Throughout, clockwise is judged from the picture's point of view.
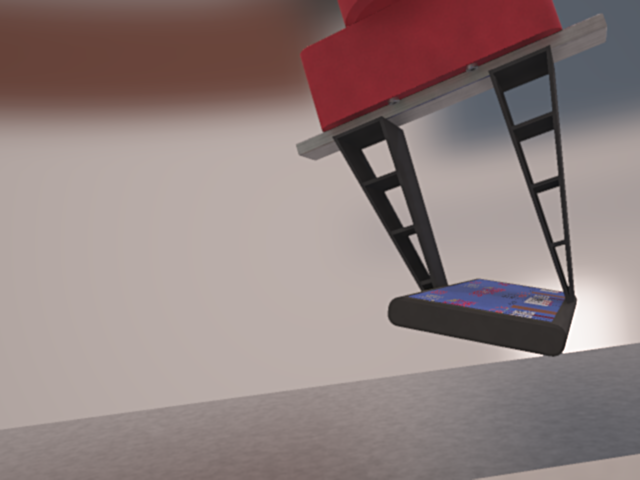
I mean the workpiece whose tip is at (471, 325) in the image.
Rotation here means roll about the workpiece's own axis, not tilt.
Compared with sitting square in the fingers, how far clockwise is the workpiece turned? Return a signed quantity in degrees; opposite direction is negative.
25
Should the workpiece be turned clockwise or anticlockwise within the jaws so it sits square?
Anticlockwise
